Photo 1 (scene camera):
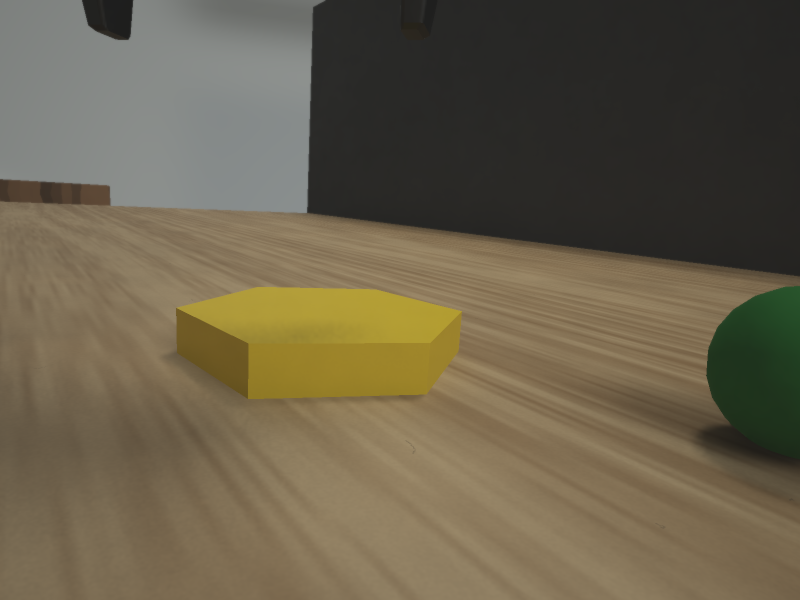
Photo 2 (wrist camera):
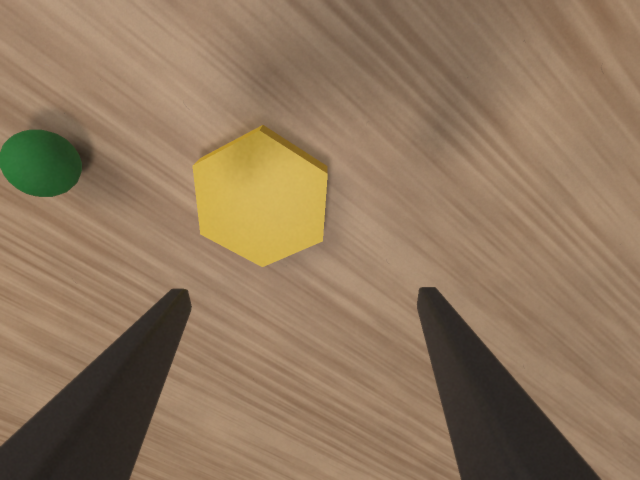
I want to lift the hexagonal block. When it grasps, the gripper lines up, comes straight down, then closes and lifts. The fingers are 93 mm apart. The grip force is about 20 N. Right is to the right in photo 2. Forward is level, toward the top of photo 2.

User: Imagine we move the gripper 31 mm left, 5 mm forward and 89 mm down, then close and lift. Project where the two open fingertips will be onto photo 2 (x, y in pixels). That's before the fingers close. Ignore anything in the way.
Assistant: (183, 200) and (335, 198)

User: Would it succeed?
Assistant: Yes

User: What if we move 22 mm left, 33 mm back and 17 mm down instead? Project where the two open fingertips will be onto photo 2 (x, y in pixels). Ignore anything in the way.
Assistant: (168, 329) and (356, 328)

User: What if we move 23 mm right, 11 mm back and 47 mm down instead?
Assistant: (264, 260) and (439, 258)

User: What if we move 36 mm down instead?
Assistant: (212, 252) and (401, 251)
